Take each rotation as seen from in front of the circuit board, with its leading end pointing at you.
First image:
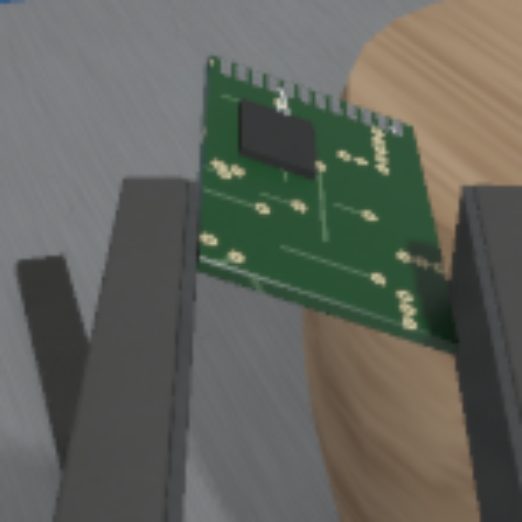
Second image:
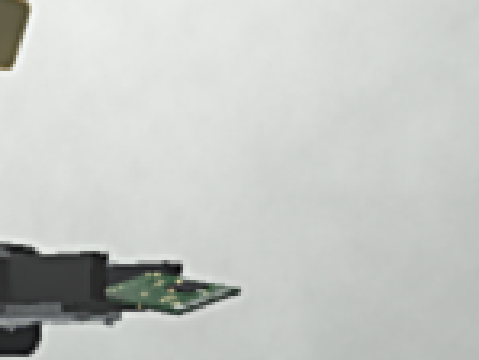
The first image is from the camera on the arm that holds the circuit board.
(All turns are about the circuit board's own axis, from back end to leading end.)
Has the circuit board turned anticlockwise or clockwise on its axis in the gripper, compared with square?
anticlockwise
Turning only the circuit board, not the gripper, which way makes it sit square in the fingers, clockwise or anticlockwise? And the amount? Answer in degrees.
clockwise, 19°
